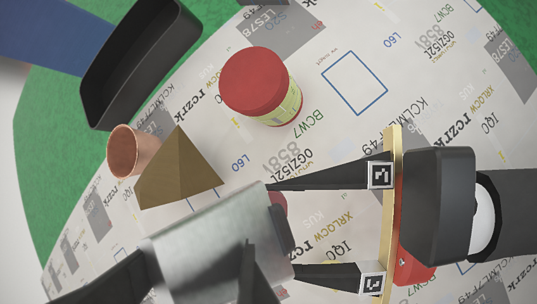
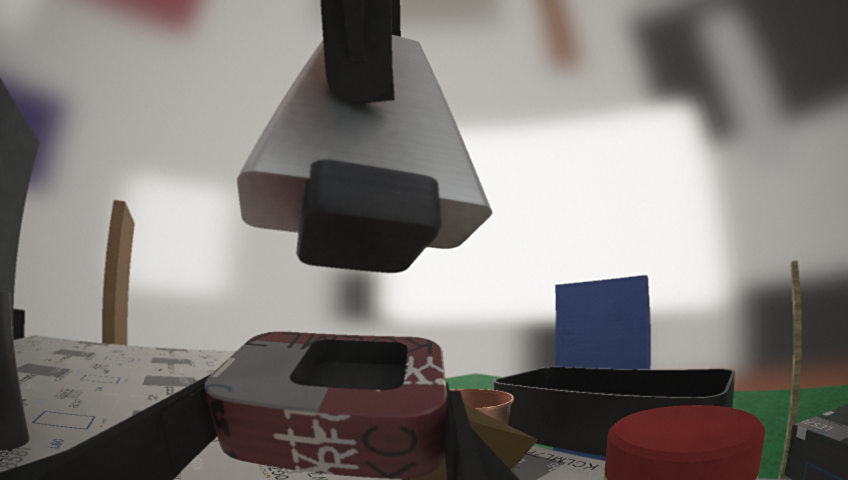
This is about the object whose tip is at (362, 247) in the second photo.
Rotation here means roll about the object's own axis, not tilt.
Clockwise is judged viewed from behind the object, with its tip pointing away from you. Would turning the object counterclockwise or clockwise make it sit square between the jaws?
clockwise
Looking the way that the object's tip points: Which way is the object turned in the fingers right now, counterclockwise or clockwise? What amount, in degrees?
counterclockwise, 22°
